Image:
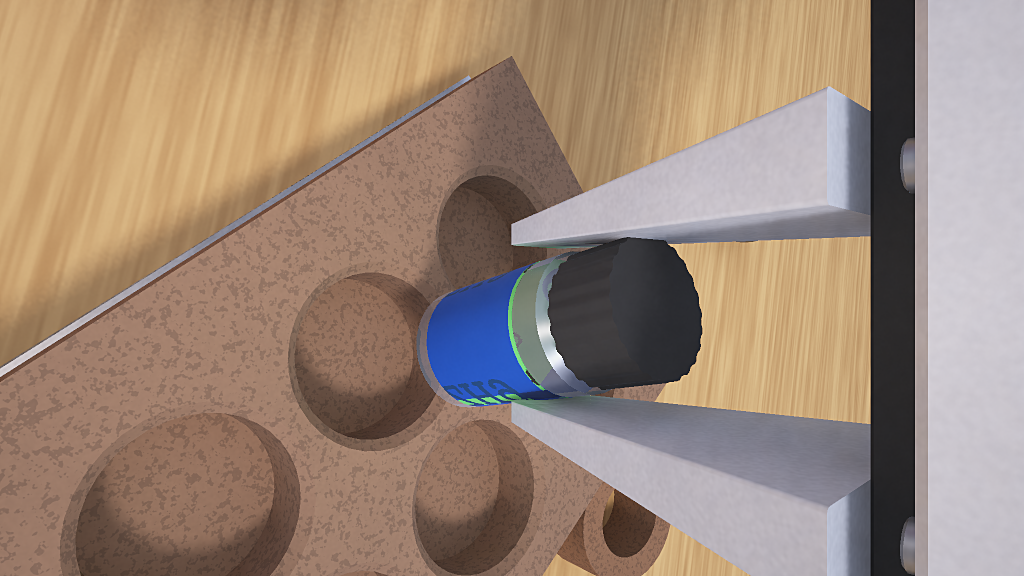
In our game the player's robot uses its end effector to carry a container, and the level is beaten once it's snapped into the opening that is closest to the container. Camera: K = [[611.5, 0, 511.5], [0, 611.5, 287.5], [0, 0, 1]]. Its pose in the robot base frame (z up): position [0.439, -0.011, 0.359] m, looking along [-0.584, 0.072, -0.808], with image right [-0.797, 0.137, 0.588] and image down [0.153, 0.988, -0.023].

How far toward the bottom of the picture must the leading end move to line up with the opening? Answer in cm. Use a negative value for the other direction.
0.09
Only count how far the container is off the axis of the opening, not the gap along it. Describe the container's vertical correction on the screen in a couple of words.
Move it down
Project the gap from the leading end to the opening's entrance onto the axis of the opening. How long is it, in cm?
0.72 cm
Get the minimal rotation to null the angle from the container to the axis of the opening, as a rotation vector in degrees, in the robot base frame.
[-7, 2, -1]
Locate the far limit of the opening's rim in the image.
(450, 353)
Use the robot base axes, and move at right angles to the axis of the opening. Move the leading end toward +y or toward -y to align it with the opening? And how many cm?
-y, 0.21 cm
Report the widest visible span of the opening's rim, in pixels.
169 px
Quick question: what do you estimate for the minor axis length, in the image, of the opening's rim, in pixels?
150 px
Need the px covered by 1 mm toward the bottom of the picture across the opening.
5.0
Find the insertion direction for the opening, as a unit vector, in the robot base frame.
[0.09, 0.05, -0.99]
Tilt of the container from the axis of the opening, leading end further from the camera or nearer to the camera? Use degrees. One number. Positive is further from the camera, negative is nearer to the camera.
-1
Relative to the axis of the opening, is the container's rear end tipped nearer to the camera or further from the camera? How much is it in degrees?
Further, 1°
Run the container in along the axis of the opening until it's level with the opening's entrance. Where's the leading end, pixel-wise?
(440, 349)
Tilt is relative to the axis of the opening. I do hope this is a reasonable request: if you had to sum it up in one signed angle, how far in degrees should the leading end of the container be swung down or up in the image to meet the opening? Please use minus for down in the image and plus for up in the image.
+7°
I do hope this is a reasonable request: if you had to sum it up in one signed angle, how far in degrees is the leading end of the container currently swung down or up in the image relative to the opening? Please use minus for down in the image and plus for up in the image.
-7°
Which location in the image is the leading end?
(460, 349)
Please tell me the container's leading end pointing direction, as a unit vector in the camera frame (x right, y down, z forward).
[-0.65, 0.20, 0.73]
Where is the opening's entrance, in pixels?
(381, 354)
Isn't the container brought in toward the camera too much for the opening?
No
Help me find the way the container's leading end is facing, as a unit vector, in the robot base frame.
[0.13, 0.16, -0.98]
